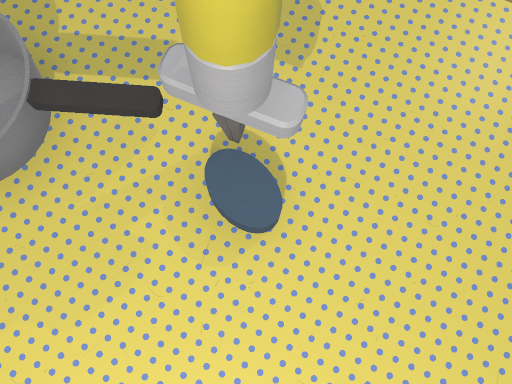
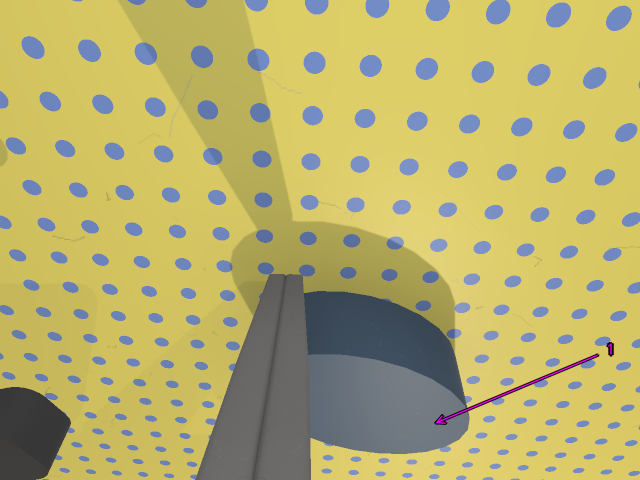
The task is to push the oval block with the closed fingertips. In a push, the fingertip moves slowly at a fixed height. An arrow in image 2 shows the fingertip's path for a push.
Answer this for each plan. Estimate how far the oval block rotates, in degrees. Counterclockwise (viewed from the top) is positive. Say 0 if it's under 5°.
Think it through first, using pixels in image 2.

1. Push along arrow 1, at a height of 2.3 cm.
Center of mass: [362, 375]
Path: [597, 355] to [436, 422]
Looking along the push, its line passes 3.0 cm left of the center of mass.
Pushing on the left turns it clockwise.
Answer: -20
